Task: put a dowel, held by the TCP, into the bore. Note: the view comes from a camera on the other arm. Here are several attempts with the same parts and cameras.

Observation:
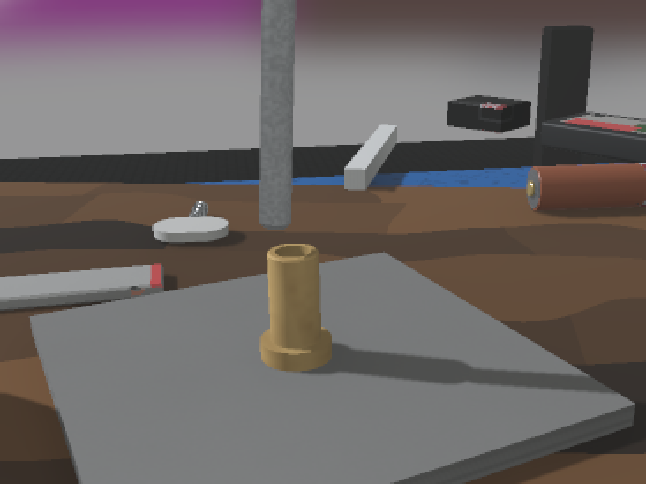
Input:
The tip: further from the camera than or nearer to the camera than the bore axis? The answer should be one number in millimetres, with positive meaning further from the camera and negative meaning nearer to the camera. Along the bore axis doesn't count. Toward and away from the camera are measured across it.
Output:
+0.3
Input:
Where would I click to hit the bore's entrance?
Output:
(293, 251)
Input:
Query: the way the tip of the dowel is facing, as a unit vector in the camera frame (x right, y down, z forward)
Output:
[-0.04, 0.97, 0.25]

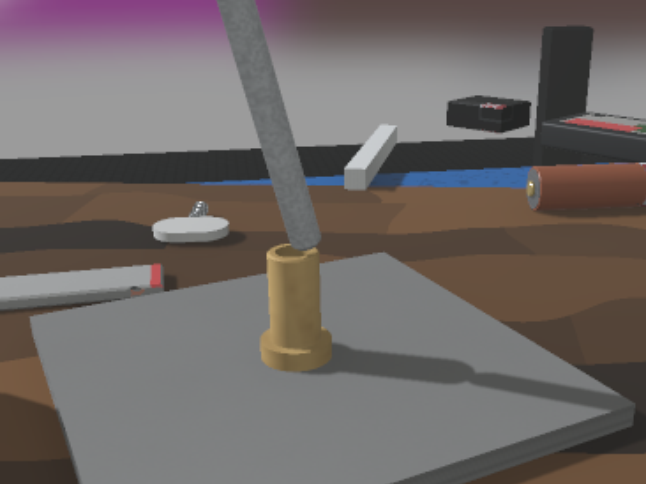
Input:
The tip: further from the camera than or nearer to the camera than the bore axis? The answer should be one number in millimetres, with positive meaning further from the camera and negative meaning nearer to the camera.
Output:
-2.2
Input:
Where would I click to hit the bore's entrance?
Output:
(293, 251)
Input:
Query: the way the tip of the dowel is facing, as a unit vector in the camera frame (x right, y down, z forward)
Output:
[0.23, 0.86, 0.46]

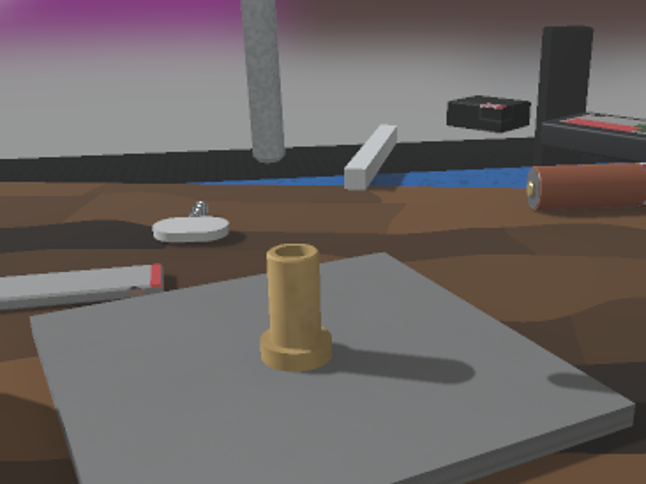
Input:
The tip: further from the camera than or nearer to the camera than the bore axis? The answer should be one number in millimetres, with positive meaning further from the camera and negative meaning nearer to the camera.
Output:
+2.8
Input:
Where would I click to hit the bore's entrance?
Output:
(293, 251)
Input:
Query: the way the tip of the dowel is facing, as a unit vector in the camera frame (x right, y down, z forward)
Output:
[0.03, 0.92, 0.39]

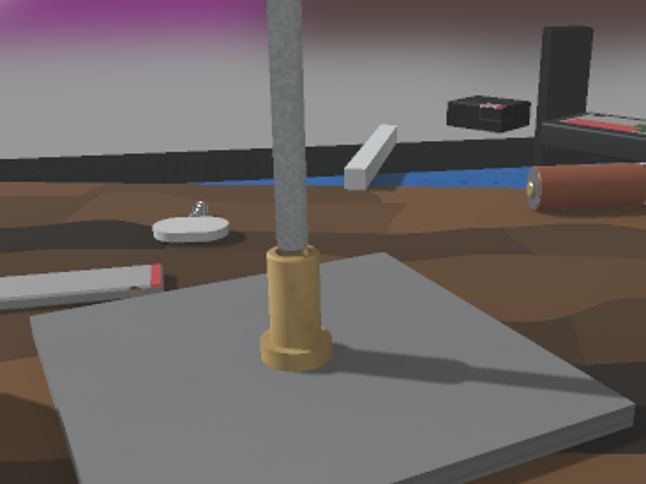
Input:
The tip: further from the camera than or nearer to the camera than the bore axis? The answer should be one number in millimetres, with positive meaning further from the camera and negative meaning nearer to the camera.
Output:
0.0
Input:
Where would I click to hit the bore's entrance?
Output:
(293, 251)
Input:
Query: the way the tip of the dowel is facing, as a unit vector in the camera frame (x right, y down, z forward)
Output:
[0.01, 0.94, 0.35]

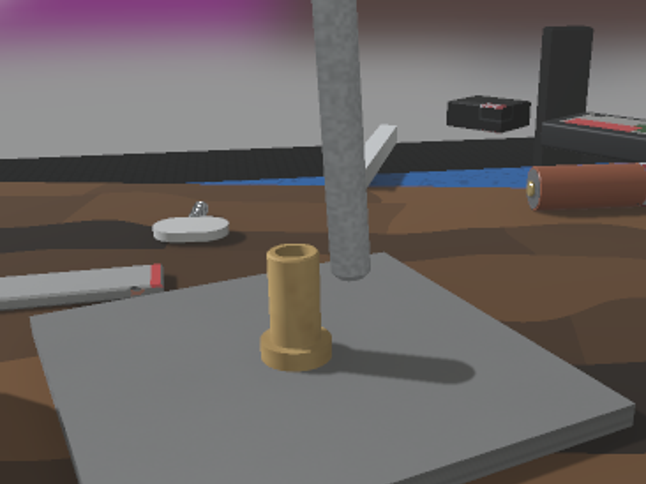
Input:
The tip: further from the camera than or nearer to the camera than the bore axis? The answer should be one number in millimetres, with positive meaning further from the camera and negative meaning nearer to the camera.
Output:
-31.8
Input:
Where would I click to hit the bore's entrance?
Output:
(293, 251)
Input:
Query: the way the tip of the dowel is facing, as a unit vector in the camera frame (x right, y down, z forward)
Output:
[0.06, 0.94, 0.32]

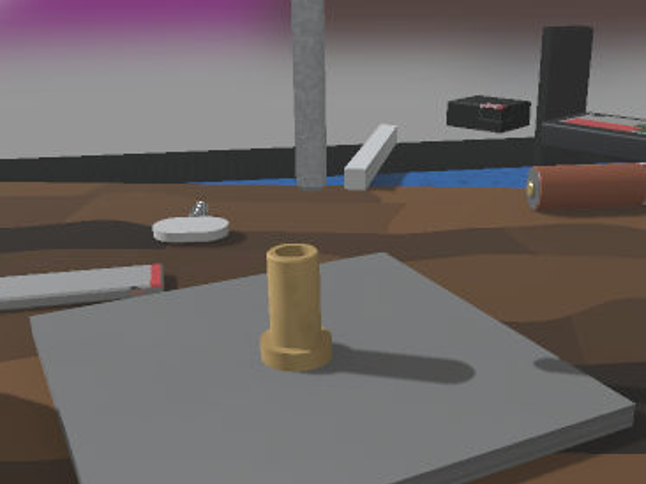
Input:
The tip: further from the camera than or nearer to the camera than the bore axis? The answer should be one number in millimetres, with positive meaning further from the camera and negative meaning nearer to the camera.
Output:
+5.7
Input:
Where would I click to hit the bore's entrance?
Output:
(293, 251)
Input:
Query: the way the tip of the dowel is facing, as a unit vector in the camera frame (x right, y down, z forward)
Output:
[0.00, 0.94, 0.35]

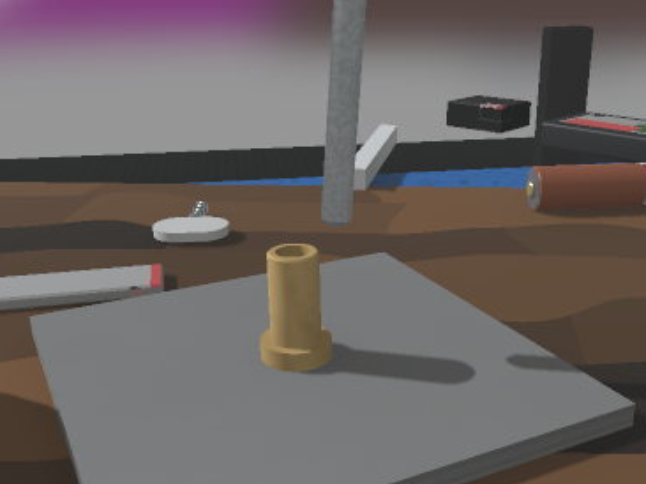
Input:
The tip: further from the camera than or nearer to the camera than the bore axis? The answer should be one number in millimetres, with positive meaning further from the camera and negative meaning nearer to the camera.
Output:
+4.6
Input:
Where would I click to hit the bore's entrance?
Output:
(293, 251)
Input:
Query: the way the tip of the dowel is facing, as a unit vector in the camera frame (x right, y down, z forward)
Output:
[-0.07, 0.96, 0.25]

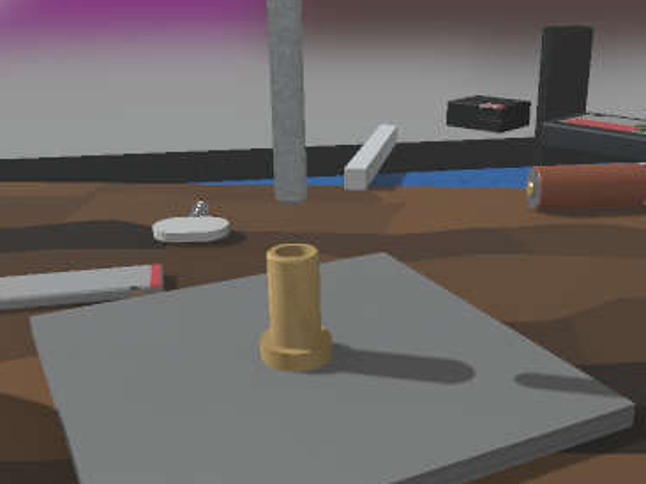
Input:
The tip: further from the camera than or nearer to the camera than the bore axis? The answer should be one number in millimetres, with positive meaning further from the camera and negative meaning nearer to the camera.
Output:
0.0
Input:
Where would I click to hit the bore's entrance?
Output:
(293, 251)
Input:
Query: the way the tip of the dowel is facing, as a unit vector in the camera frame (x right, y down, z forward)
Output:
[0.01, 0.94, 0.35]
